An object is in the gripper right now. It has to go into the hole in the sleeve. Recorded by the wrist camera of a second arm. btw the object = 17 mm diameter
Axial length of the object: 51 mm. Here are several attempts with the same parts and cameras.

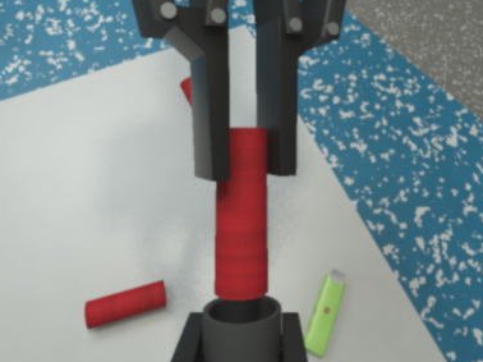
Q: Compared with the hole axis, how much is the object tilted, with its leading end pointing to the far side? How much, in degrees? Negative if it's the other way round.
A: -3
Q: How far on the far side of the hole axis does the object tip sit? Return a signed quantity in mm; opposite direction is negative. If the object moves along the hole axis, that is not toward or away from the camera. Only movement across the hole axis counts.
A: -6.3

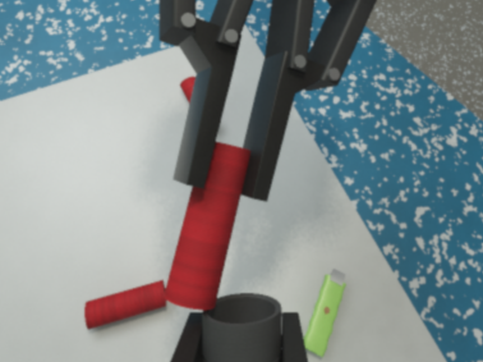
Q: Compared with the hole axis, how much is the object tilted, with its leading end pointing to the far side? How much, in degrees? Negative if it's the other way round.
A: -5

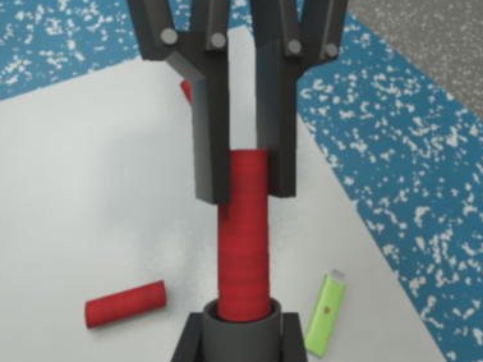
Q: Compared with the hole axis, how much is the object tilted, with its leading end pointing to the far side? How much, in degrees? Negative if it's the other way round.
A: 0
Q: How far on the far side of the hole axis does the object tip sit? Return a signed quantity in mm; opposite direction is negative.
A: -1.9

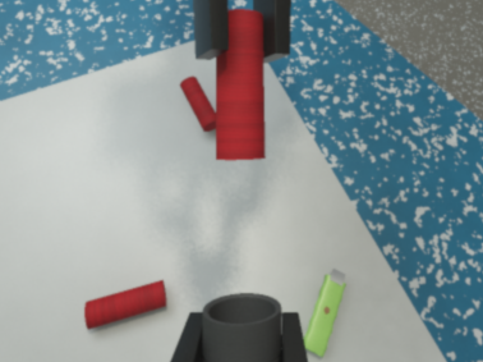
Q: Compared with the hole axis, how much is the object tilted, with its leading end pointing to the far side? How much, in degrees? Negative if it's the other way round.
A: 0
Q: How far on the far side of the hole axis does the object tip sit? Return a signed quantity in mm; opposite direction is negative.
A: 0.0

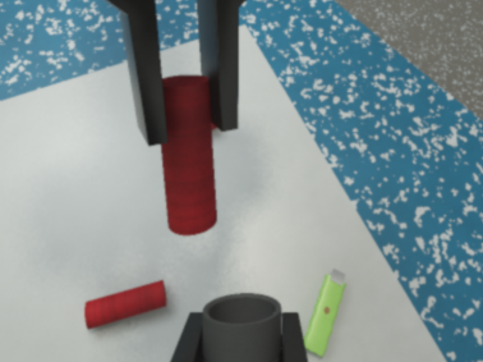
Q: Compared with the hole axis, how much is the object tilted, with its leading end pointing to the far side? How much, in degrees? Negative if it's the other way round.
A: 21
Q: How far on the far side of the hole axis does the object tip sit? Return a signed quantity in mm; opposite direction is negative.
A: 7.8

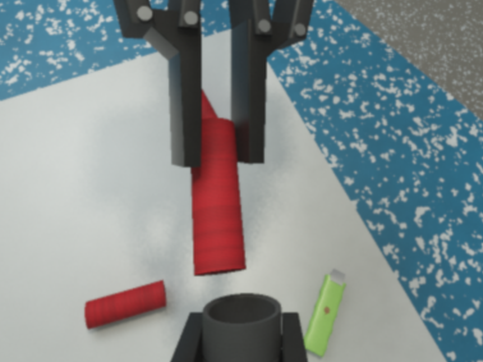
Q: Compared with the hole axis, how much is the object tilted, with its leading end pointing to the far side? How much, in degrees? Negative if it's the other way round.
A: -21
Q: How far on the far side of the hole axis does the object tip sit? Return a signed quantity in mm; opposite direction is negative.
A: -2.9

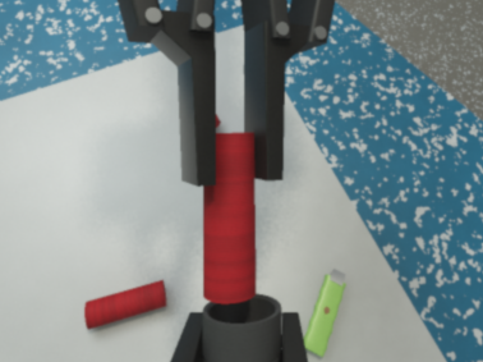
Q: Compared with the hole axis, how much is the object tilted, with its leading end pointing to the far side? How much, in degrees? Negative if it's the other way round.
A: 0
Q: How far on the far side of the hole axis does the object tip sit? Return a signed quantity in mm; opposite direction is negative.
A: -3.7

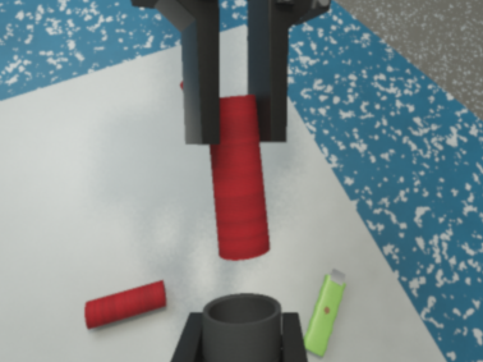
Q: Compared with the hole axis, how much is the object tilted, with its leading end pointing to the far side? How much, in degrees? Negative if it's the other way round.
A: 2
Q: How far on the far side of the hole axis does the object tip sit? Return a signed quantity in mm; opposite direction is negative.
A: -2.4
